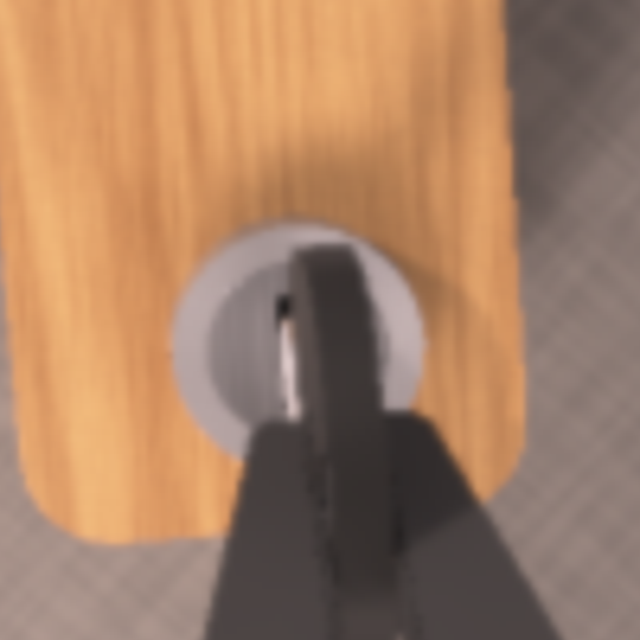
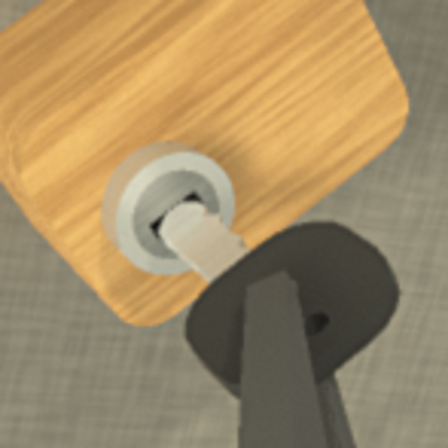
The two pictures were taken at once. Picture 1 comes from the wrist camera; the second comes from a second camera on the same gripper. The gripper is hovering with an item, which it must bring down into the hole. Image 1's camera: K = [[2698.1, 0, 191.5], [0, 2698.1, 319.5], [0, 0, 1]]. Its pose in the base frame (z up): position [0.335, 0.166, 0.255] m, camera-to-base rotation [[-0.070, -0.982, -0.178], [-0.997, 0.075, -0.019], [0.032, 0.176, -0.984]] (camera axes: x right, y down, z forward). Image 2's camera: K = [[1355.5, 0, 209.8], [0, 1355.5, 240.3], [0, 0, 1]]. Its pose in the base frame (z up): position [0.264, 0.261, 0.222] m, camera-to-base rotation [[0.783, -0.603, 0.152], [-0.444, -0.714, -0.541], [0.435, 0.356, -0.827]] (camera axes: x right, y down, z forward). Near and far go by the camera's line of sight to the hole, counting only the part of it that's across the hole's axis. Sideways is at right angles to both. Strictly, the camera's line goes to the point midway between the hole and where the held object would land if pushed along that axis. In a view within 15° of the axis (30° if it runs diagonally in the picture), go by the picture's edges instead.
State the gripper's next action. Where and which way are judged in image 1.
It's lined up and straight, so push it straight in.
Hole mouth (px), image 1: (298, 351)
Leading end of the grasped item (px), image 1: (298, 350)
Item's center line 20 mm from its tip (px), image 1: (320, 402)
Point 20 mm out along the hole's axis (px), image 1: (318, 403)
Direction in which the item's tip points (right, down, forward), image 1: [-0.04, -0.18, 0.98]
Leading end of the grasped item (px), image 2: (177, 214)
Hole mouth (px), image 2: (176, 214)
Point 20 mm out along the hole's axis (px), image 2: (234, 262)
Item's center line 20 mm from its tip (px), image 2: (236, 263)
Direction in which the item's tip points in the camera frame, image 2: [-0.44, -0.36, 0.82]
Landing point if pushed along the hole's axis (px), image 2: (176, 214)
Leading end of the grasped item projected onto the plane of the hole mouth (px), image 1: (298, 350)
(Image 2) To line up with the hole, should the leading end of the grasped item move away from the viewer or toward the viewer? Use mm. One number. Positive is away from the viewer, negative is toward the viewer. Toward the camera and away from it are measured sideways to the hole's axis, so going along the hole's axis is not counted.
0.0
